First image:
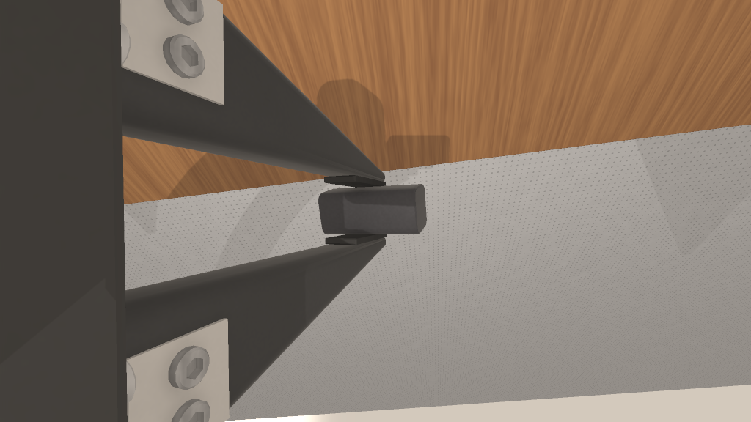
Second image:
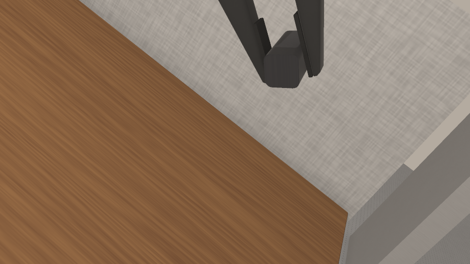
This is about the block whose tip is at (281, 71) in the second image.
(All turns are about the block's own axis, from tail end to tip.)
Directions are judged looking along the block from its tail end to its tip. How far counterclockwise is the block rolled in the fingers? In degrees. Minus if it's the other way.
13

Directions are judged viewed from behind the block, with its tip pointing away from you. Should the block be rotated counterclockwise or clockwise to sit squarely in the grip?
Clockwise

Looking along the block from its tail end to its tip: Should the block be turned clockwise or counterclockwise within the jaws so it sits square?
Clockwise

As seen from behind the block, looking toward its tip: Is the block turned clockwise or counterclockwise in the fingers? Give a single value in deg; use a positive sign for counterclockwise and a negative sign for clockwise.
13
